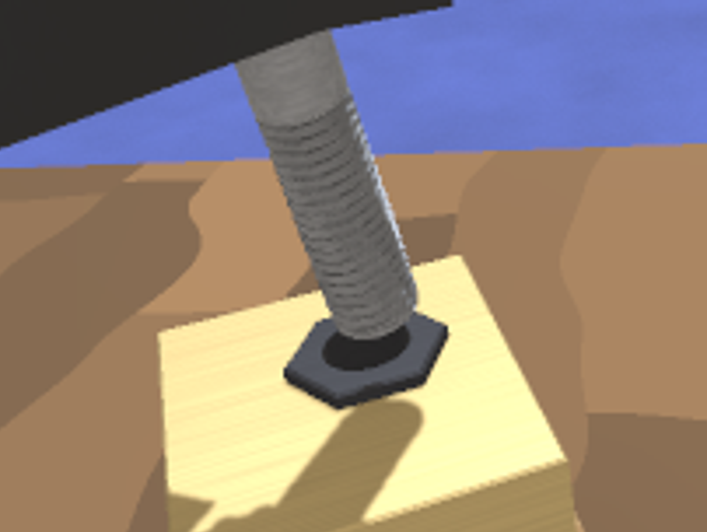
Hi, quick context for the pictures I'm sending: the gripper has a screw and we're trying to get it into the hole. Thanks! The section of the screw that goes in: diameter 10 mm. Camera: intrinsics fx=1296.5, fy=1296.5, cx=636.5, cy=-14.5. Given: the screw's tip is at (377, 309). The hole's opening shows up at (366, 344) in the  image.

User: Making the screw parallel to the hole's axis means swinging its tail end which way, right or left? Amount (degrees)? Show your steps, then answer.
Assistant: Tip at (377, 309)
30 mm back along its center line: (298, 92)
If it were straight, that would be at (336, 60)
The difference has a component of 41.6 px left
At about 10.07 px/mm, that's 41.6 / 10.07 = 4.1 mm
Its tail end leans asin(4.1 / 30) = 8° that way, so its tip points right
So: right, 8°
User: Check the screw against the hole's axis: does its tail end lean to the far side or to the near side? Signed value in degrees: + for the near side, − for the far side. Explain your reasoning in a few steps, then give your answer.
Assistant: If it were straight, the screw would be seen about 59° from end-on
It's seen about 50° from end-on
Its tail end leans 59 - 50 = 9° to the near side, so its tip points to the far side
So: +9
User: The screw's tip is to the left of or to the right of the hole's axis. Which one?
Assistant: right
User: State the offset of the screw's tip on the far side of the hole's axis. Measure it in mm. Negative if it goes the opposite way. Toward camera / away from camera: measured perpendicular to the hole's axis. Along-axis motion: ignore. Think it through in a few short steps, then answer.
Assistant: Tip at (377, 309), hole at (366, 344)
Gap along the axis ≈ 10.6 mm
Pushed straight in, it lands at (390, 389)
Its miss has a component of 49.2 px to the near side
Scale that way ≈ 4.78 px/mm
Offset = 49.2 / 4.78 = 10.3 mm
So: -10.3
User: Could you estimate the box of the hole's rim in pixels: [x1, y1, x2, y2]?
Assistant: [321, 319, 410, 370]
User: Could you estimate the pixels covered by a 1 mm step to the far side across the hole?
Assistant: 4.5
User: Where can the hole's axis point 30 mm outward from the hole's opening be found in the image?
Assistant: (328, 119)
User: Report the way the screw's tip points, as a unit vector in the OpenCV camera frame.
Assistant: [0.16, 0.85, 0.50]
